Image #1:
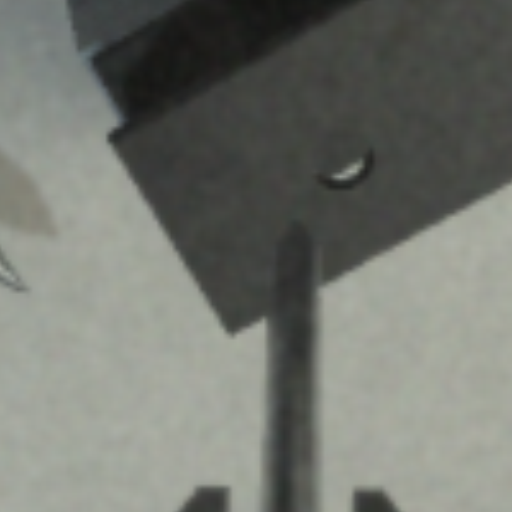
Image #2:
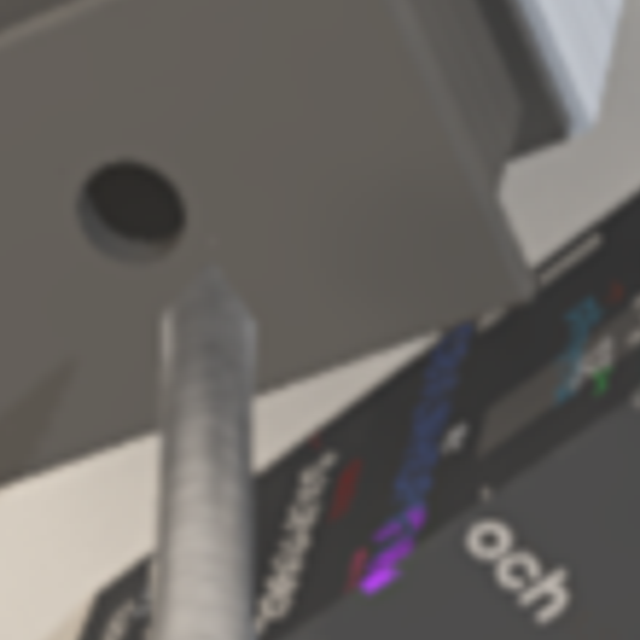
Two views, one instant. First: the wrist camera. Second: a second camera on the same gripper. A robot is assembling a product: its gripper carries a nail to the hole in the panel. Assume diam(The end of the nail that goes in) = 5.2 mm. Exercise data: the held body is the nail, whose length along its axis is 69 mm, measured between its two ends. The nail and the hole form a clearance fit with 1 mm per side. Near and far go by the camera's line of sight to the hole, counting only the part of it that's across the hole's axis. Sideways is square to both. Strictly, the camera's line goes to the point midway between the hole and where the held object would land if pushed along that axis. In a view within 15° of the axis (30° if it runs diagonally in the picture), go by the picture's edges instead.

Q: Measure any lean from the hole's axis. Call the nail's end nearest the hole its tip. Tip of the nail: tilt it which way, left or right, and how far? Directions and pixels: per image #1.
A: 10° to the left
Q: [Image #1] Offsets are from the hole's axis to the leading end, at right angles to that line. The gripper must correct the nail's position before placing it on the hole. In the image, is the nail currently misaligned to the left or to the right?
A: To the left
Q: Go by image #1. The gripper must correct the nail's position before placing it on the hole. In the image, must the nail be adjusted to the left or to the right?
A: To the right
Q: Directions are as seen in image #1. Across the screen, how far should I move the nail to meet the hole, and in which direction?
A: 7.3 mm to the right
